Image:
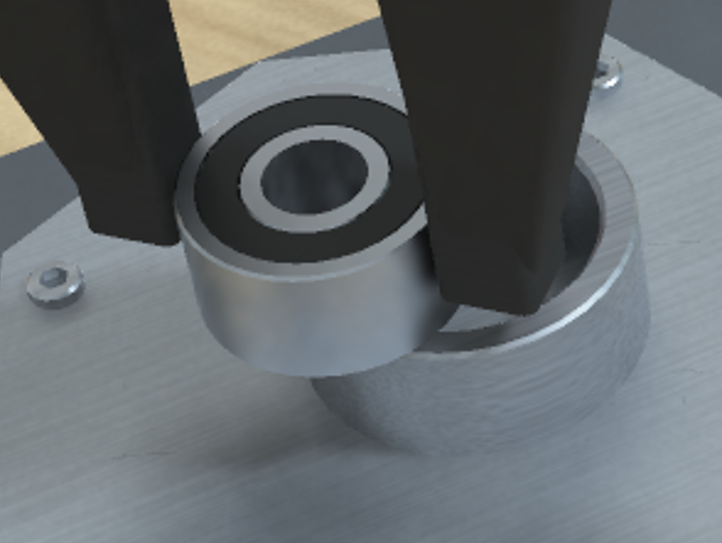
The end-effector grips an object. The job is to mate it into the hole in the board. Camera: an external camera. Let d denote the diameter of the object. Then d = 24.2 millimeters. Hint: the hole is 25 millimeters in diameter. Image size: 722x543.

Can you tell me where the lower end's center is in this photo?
(335, 274)
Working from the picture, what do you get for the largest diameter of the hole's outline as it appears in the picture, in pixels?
282 px
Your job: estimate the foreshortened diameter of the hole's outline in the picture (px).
196 px
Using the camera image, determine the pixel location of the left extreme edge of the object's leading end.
(198, 301)
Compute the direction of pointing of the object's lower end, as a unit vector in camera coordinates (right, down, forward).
[0.06, 0.71, 0.70]
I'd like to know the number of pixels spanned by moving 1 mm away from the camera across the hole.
7.9
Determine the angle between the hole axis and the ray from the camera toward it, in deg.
46 degrees
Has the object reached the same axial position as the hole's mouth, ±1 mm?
Yes
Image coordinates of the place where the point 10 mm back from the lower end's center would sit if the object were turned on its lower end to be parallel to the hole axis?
(317, 192)
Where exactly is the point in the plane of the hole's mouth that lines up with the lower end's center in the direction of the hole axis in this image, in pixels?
(335, 275)
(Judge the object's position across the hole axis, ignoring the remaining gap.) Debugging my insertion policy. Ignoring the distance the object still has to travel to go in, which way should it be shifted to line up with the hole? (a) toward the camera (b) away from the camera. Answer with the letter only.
b
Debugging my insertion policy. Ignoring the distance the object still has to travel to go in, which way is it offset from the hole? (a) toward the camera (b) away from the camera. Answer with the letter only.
a
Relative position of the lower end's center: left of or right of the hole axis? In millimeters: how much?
Left, 11 mm
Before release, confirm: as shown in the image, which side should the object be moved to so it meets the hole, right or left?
Right
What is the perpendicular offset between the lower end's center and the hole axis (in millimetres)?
12 mm
